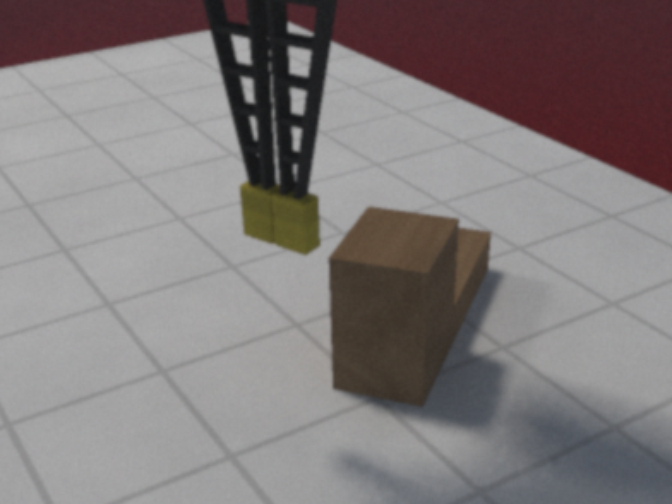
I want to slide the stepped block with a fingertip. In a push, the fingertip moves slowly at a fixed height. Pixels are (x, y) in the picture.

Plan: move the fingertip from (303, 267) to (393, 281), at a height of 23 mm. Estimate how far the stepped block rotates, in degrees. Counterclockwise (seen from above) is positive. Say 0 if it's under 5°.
0
